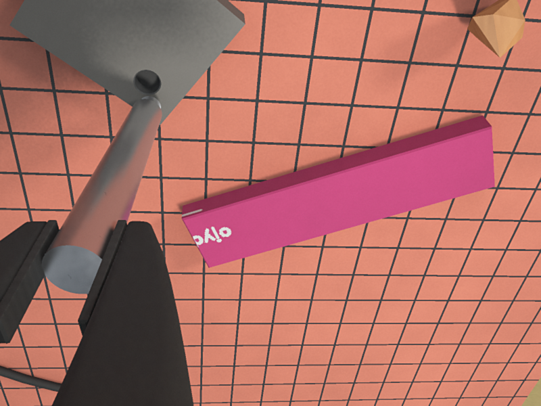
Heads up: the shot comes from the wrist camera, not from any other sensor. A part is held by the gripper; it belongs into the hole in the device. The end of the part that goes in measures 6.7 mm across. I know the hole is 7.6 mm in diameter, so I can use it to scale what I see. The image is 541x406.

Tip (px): (150, 105)
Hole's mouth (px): (147, 82)
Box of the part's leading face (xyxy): [139, 95, 161, 115]
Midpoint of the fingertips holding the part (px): (90, 229)
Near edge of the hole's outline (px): (149, 71)
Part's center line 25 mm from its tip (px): (132, 145)
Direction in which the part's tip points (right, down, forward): [0.01, -0.58, 0.81]
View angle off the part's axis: 28 degrees
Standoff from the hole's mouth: 2.7 mm
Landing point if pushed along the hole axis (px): (151, 101)
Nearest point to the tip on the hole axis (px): (146, 86)
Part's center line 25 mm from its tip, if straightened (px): (141, 148)

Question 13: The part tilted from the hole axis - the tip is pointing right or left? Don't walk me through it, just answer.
Right

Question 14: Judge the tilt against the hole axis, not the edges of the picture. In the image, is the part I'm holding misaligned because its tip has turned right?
Yes

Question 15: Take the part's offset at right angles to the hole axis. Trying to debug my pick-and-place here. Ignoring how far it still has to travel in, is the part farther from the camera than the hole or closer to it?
Farther

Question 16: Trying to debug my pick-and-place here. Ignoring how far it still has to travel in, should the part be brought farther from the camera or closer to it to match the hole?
Closer
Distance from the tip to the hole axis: 6.5 mm
